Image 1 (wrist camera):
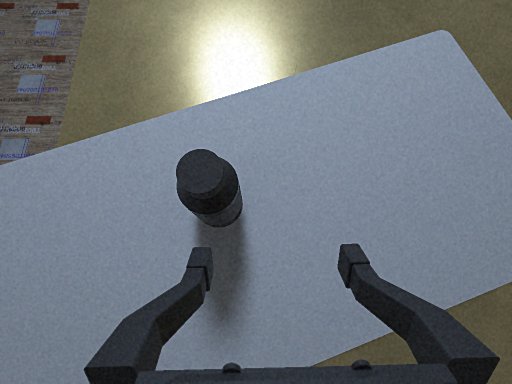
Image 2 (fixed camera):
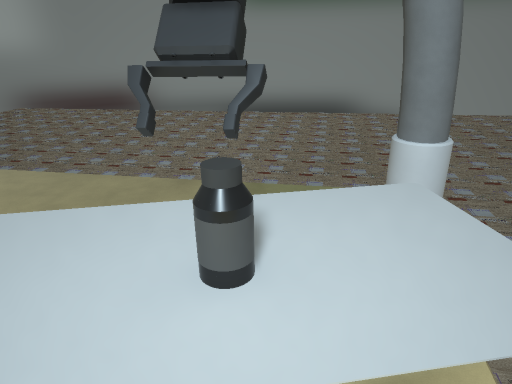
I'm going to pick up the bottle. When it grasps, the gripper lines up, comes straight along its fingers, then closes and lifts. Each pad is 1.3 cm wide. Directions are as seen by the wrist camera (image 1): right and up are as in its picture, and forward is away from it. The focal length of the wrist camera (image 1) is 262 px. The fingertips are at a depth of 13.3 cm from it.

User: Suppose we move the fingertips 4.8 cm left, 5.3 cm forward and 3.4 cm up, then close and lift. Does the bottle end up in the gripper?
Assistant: Yes.

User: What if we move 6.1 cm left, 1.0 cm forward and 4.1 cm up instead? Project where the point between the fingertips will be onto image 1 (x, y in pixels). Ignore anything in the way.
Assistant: (161, 179)

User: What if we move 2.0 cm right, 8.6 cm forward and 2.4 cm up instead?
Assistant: (291, 203)
